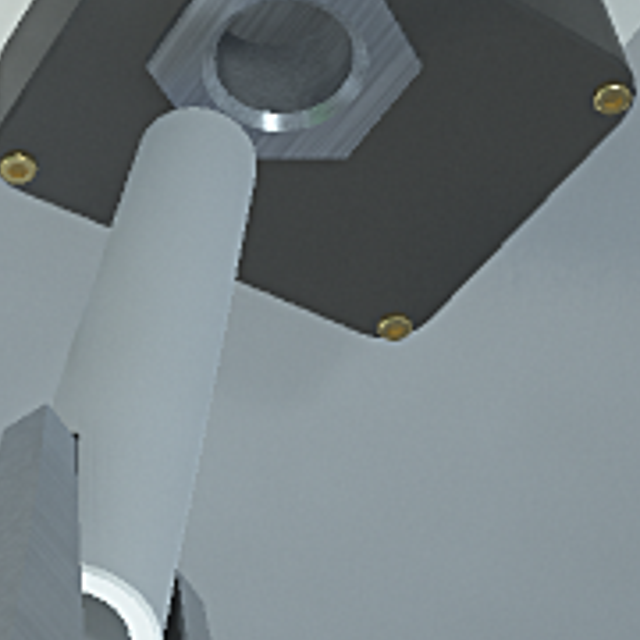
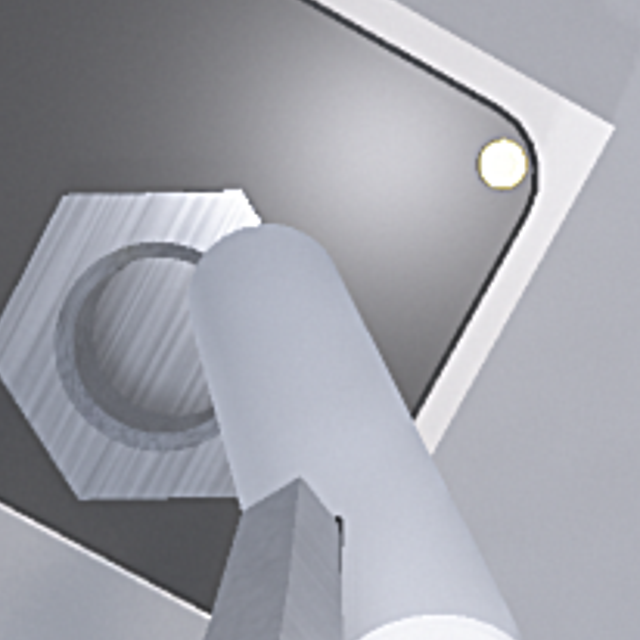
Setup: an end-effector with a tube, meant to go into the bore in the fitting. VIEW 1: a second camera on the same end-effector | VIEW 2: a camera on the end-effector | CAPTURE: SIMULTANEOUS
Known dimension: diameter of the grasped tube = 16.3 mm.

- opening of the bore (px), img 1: (285, 66)
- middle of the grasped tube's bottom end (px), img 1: (197, 161)
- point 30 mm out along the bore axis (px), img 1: (303, 203)
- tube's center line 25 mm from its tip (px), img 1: (173, 248)
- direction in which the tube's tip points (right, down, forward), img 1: [0.16, -0.61, 0.78]
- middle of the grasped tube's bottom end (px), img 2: (265, 299)
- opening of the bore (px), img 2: (159, 347)
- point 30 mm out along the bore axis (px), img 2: (128, 374)
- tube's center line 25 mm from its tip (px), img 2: (294, 376)
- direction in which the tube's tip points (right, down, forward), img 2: [-0.16, -0.42, 0.89]
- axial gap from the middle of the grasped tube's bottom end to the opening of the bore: 14.1 mm
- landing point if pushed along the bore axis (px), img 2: (272, 291)
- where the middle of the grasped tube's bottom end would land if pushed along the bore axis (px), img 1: (193, 100)

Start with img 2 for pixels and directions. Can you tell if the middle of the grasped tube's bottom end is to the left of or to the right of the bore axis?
right

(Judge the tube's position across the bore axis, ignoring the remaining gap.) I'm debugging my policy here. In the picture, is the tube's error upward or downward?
Upward

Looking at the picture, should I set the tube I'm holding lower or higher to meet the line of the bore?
lower

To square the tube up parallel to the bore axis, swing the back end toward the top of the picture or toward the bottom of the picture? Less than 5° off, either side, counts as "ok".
up

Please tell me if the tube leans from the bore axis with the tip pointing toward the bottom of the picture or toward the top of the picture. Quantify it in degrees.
13° up

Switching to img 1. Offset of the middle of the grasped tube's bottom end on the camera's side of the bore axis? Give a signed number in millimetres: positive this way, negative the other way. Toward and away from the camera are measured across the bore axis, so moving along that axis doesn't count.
-4.5

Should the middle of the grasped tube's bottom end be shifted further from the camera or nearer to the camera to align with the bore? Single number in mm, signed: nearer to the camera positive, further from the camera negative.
4.5
